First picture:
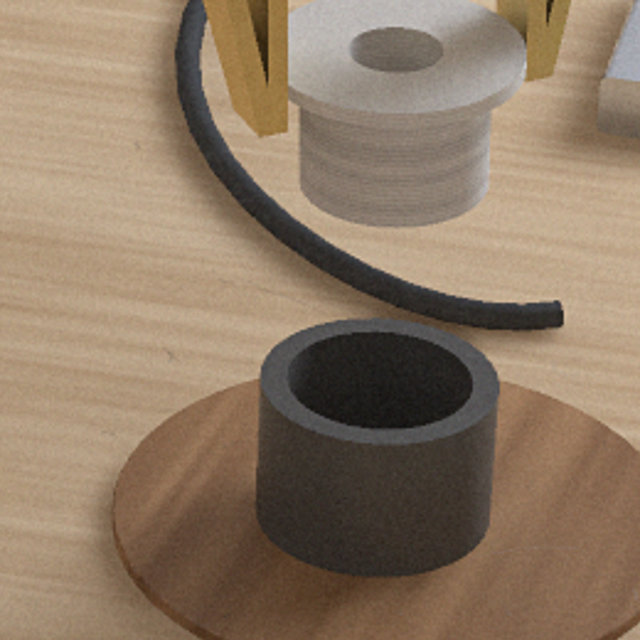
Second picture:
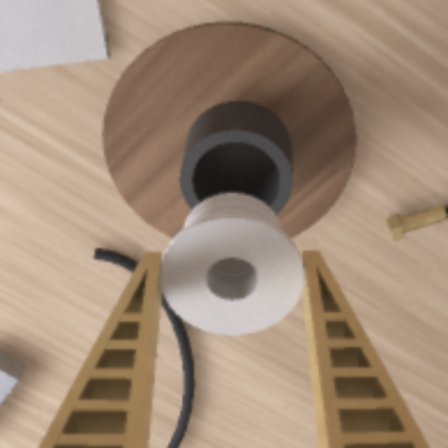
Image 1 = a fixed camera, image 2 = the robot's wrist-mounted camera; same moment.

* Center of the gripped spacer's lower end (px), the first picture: (393, 179)
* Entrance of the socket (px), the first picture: (380, 379)
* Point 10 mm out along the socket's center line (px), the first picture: (383, 312)
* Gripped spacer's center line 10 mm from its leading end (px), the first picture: (395, 108)
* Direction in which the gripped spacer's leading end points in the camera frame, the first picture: [-0.03, 0.80, 0.60]
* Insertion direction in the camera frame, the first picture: [-0.07, 0.81, 0.59]
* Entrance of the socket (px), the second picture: (236, 181)
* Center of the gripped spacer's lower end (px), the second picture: (232, 236)
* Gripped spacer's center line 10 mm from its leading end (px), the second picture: (232, 259)
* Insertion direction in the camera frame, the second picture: [0.03, -0.55, 0.83]
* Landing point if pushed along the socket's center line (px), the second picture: (236, 177)
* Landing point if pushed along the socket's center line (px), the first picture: (382, 384)
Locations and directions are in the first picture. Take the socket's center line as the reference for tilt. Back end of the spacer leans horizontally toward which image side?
Left
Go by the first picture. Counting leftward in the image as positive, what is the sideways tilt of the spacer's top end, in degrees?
2°
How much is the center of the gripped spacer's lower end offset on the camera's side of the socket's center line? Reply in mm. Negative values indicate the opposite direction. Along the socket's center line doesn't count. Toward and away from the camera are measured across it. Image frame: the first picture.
1.1
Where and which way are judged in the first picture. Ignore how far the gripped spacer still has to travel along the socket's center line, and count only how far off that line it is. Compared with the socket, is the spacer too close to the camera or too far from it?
Too close
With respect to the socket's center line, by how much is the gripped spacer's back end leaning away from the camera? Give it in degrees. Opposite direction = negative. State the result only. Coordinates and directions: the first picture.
-1
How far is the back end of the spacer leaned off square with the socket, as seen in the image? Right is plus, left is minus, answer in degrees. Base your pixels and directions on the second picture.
2°
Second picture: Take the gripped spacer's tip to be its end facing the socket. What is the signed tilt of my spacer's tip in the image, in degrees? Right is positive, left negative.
-2°
